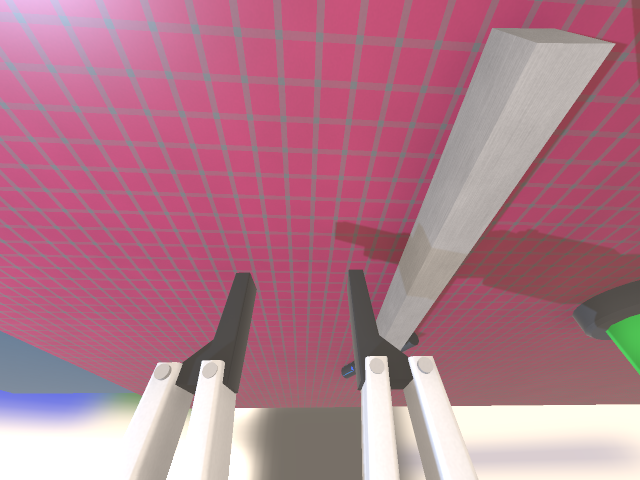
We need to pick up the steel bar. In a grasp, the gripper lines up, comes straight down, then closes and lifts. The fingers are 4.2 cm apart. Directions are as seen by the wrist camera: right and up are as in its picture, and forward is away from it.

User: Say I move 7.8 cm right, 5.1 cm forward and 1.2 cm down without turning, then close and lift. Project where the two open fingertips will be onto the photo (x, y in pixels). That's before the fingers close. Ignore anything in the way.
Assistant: [394, 286] and [458, 284]

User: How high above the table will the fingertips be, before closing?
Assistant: 2.3 cm

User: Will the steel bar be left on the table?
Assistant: No

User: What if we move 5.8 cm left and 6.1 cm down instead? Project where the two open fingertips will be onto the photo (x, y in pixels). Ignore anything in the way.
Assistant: [125, 418] and [218, 416]

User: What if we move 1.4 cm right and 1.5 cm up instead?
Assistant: [284, 247] and [378, 244]

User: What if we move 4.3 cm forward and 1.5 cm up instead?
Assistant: [272, 246] and [339, 244]

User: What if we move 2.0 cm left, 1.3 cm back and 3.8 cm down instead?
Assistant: [193, 382] and [299, 380]

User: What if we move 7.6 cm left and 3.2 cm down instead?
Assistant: [83, 352] and [177, 350]

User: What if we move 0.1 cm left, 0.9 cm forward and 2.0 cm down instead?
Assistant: [257, 319] and [343, 317]
